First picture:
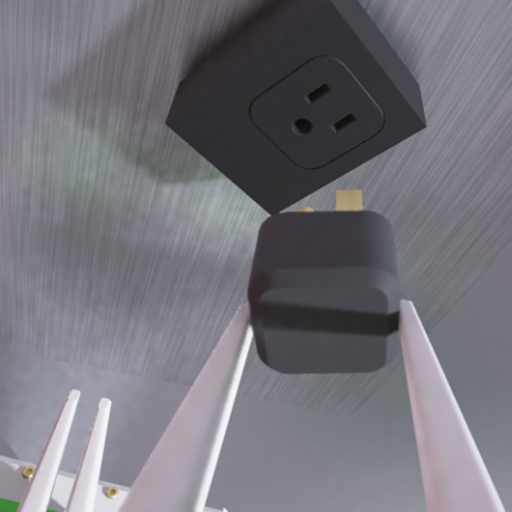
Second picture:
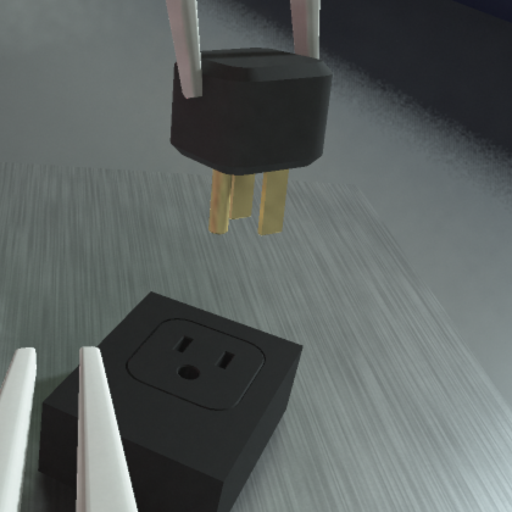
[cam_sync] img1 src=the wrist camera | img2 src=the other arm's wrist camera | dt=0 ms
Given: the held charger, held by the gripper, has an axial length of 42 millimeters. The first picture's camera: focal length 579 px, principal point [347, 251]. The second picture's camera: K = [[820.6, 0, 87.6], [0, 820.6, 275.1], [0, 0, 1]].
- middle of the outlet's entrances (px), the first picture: [317, 117]
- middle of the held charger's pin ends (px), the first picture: [329, 213]
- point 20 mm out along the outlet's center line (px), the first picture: [315, 158]
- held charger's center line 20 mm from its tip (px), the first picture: [327, 262]
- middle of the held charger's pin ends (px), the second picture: [237, 228]
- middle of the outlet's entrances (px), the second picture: [196, 361]
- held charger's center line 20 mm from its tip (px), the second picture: [244, 150]
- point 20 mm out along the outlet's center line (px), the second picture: [208, 300]
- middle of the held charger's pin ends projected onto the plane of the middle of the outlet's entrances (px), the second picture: [211, 359]
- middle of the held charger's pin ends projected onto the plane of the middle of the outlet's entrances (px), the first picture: [331, 119]
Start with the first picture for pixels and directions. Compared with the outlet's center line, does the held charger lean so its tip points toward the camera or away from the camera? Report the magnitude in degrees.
away, 9°
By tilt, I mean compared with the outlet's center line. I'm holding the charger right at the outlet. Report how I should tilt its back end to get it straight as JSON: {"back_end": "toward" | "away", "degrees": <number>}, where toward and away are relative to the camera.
{"back_end": "away", "degrees": 9}
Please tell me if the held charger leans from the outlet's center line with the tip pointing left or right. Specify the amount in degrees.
right, 1°
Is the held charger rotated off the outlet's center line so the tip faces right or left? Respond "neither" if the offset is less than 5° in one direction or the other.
neither
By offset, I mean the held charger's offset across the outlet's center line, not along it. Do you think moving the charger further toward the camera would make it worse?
No
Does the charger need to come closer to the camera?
Yes.
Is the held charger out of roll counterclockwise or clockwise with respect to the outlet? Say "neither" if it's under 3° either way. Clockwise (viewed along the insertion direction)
clockwise
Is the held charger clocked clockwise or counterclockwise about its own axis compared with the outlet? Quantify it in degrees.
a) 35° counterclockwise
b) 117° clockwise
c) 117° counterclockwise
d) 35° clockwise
d
